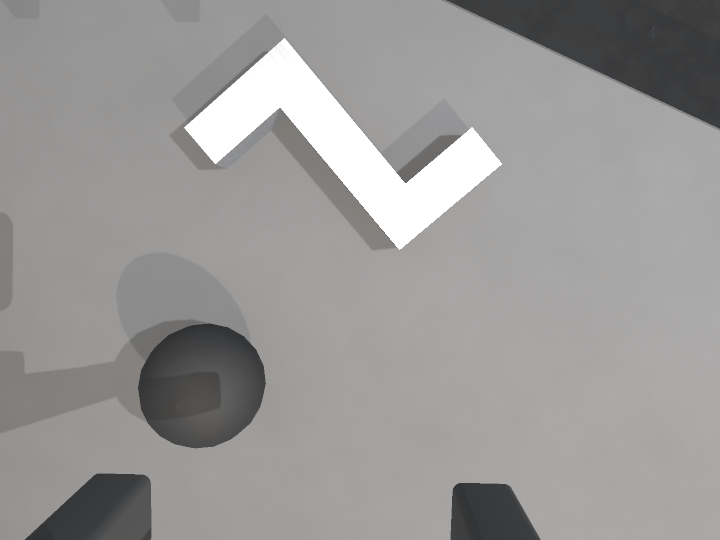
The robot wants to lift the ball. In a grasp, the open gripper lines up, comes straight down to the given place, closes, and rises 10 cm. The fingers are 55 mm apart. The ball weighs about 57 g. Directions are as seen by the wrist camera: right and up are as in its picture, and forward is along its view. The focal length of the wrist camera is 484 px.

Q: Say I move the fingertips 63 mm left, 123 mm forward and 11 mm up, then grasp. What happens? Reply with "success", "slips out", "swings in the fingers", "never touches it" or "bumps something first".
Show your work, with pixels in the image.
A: Open fingertips: (129, 345) and (254, 348)
Their height above the table: 44 mm
Way in: clear.
The fingers overlap it by 7 mm from their tips.
They meet a corner or a slope.
That's too steep for friction to hold.
Answer: slips out

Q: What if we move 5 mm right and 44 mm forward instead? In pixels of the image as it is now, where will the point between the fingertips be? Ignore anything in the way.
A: (339, 432)

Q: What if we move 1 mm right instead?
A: (305, 511)

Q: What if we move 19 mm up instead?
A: (301, 409)

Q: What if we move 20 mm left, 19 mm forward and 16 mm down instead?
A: (222, 539)
